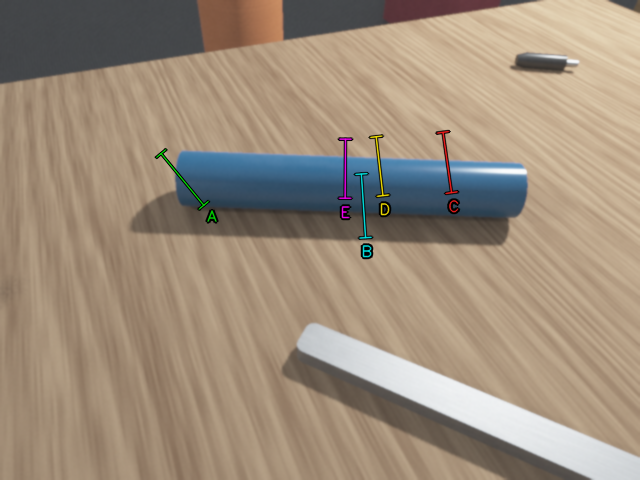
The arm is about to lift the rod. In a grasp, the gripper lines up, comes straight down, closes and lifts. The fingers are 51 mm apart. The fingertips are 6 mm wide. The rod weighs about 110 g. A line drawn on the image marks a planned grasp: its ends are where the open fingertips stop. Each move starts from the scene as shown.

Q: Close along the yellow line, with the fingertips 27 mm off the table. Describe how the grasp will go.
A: It slips out of the fingers as they lift.

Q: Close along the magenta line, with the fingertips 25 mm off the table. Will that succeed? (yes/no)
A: no

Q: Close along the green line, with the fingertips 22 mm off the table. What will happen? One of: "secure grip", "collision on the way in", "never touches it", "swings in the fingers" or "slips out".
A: slips out
